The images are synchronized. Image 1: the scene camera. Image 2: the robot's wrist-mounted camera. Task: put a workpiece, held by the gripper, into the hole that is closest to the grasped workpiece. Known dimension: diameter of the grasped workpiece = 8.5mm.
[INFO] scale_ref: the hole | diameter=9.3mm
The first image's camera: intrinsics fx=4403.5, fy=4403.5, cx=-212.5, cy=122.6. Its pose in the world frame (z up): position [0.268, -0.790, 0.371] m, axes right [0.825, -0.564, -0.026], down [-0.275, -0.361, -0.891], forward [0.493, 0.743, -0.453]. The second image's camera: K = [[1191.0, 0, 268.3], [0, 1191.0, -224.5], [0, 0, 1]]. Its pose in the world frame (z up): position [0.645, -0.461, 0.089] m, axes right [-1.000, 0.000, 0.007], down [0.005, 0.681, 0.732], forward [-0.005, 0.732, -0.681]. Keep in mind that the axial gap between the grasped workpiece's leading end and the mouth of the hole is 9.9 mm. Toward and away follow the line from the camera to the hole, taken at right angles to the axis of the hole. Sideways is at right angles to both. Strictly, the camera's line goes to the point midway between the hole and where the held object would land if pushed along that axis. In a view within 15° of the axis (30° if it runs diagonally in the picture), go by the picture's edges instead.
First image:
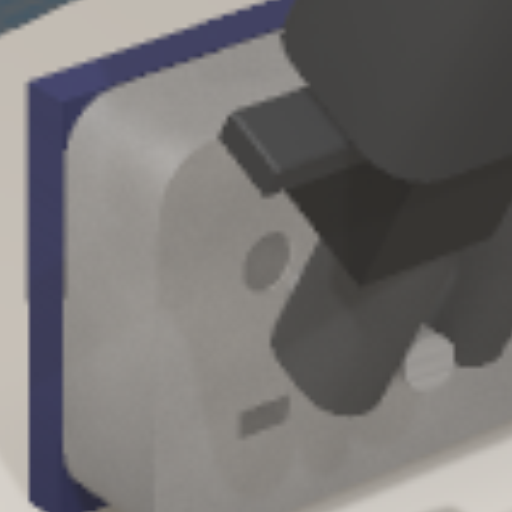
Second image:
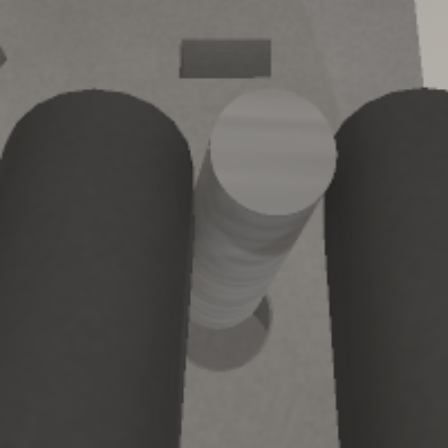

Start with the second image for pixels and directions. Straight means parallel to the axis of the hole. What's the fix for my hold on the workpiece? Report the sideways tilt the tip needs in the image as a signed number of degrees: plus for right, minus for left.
8°
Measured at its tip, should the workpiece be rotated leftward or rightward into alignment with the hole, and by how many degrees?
Rightward, 8°
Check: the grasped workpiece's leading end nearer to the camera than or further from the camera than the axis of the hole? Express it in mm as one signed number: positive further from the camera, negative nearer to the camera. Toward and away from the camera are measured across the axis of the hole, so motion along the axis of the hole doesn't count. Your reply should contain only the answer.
0.0
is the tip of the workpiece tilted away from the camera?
yes
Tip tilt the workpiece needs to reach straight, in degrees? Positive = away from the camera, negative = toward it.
-7°
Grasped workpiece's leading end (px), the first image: [310, 288]
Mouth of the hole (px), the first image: [267, 262]
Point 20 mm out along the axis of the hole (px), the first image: [355, 315]
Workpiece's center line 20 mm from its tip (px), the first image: [383, 334]
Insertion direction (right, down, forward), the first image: [-0.56, -0.36, 0.74]
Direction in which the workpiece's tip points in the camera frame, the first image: [-0.43, -0.30, 0.85]
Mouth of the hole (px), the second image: [220, 315]
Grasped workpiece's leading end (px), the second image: [217, 276]
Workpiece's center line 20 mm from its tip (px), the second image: [248, 206]
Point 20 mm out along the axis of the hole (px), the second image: [213, 229]
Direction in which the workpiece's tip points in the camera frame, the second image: [-0.15, 0.59, 0.79]
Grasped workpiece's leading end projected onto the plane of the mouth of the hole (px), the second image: [220, 315]
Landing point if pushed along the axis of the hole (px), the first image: [267, 262]
